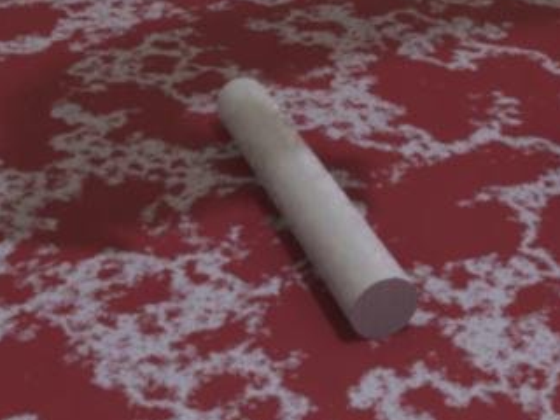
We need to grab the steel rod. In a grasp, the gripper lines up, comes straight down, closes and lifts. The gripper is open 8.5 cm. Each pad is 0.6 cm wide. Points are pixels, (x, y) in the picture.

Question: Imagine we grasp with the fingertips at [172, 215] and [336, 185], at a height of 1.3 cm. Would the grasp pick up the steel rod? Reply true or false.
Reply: true
